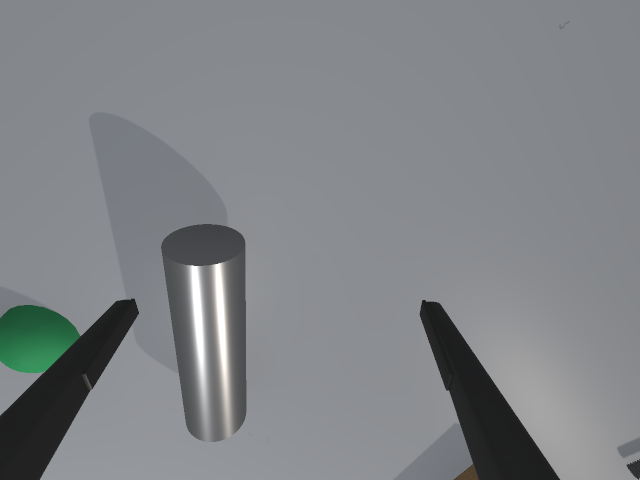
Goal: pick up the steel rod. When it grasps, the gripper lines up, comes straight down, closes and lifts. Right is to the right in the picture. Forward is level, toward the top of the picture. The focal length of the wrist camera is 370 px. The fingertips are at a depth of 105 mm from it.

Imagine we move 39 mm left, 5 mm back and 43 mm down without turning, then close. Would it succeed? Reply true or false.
false

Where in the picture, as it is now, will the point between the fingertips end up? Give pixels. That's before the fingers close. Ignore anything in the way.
(191, 244)

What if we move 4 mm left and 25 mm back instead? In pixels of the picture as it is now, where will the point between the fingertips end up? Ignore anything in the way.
(270, 368)

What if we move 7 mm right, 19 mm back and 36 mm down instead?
(309, 282)
